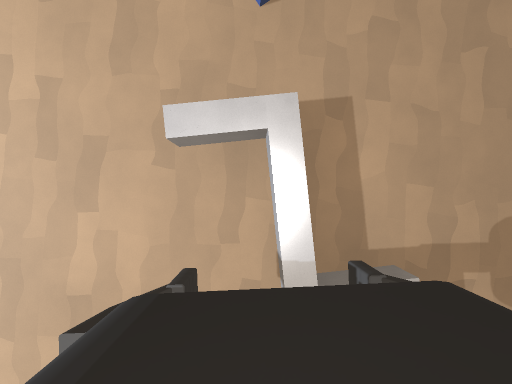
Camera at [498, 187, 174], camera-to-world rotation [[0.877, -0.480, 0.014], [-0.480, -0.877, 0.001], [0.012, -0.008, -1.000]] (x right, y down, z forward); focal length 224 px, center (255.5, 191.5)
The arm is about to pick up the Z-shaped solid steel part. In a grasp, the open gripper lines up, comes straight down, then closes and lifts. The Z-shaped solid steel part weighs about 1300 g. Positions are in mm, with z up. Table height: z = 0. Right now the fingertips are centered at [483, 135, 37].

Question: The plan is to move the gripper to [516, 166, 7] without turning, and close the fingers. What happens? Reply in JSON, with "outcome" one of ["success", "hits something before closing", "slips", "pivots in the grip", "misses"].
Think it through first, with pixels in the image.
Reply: Open fingertips: [226, 209] and [349, 203]
Their height above the table: 7 mm
Way in: clear.
The fingers overlap it by 19 mm from their tips.
Width at the pads: 22 mm
Once gripped, the pads press on it head-on.
Weight: about 1300 g
Center of mass: [289, 207], 1 mm horizontally from the middle of where it's gripped
The pads can hold that.
Answer: {"outcome": "success"}
